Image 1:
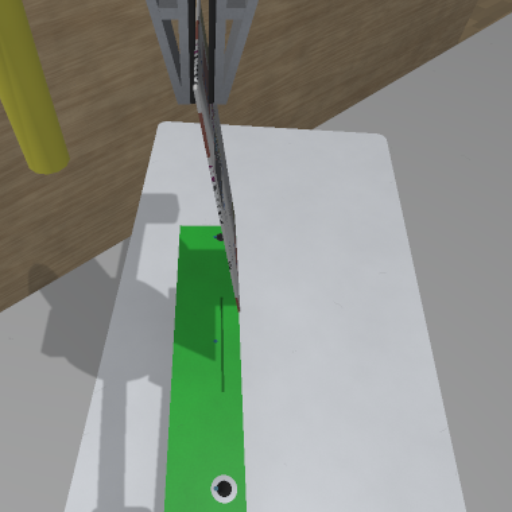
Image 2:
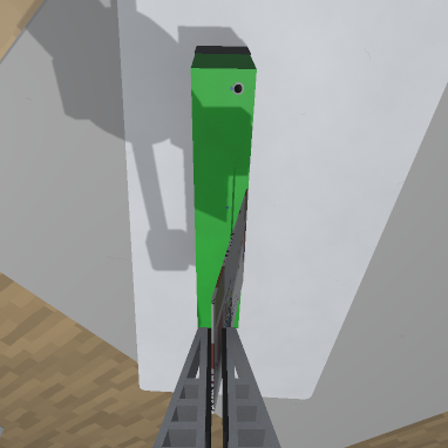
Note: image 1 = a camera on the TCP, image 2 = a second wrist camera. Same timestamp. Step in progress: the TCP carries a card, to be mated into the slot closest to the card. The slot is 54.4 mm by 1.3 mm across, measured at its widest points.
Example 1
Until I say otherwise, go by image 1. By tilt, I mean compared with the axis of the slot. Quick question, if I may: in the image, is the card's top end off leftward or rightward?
It is off 11° leftward.
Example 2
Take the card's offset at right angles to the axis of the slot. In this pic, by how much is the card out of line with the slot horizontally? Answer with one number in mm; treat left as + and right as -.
-2.8 mm
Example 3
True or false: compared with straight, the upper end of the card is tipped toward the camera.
False
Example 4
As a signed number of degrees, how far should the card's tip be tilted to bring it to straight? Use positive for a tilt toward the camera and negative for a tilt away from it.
-3°
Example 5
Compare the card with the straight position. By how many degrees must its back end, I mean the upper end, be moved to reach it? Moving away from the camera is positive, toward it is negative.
-3°
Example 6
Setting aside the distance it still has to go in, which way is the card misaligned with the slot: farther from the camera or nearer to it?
Farther
